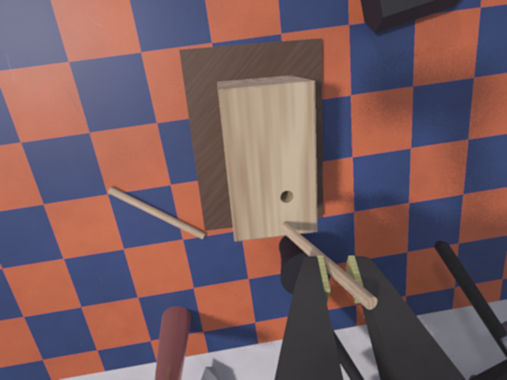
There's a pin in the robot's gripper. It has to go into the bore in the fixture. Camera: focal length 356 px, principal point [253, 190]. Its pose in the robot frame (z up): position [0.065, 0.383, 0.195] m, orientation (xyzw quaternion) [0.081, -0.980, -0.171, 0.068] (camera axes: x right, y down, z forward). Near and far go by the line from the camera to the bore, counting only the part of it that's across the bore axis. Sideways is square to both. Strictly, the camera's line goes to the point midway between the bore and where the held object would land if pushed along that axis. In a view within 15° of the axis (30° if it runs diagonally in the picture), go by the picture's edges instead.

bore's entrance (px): [287, 197]
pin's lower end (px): [284, 227]
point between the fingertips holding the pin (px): [334, 261]
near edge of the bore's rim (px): [284, 191]
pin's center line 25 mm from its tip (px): [312, 251]
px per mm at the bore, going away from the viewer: 2.1
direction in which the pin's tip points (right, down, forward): [-0.35, -0.28, 0.89]
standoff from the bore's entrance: 0.0024 m
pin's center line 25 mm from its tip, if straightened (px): [296, 256]
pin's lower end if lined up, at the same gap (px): [288, 199]
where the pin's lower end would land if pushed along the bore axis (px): [283, 224]

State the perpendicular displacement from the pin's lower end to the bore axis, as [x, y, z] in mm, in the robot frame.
[1.1, -13.2, 0.0]

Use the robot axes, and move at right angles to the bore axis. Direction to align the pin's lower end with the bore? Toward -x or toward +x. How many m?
+x, 0.0011 m

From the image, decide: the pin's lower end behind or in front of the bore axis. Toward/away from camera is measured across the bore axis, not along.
behind

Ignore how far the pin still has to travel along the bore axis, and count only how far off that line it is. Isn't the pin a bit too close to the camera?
No

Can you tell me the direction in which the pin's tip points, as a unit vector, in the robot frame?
[0.24, 0.09, -0.97]

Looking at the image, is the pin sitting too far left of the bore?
Yes

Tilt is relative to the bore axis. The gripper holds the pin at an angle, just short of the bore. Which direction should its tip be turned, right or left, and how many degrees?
Right, 14 degrees

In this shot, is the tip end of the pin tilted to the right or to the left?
It's tilted to the left.

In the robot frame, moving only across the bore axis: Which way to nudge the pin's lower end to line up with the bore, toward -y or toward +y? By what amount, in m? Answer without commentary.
-y, 0.0132 m
